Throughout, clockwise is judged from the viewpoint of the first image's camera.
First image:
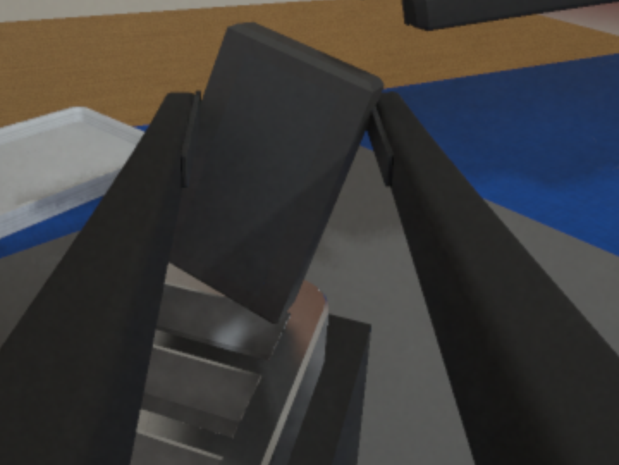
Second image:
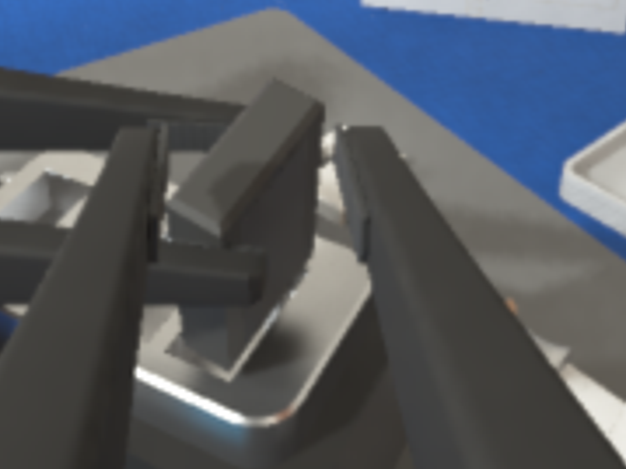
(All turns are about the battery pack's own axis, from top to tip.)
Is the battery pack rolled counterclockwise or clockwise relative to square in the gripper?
clockwise
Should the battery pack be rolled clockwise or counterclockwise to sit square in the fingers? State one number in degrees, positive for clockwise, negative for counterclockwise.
-23
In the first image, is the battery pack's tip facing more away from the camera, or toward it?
away
